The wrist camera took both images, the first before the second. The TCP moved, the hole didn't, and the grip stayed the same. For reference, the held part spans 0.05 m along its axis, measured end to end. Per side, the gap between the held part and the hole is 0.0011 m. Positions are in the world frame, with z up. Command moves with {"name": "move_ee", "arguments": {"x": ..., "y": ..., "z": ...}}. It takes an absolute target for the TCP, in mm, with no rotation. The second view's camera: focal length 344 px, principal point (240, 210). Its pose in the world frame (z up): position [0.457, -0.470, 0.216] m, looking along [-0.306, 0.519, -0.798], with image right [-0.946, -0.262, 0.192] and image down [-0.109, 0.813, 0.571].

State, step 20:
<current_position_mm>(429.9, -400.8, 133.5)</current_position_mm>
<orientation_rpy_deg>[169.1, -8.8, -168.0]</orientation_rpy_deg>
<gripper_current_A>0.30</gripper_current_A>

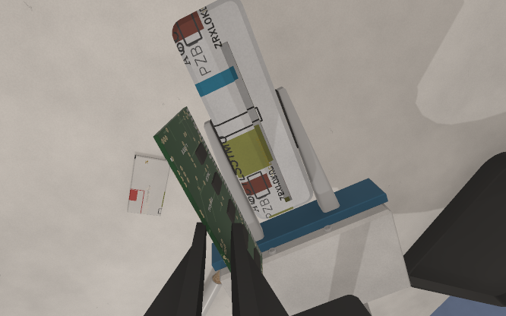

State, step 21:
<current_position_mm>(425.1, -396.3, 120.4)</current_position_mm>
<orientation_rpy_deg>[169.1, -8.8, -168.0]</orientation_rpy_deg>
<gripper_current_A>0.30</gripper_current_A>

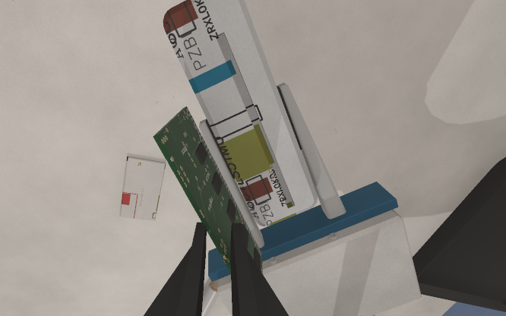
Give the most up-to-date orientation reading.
[169.1, -8.8, -168.0]
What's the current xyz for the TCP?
(425.1, -396.3, 120.4)
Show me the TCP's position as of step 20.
(429.9, -400.8, 133.5)
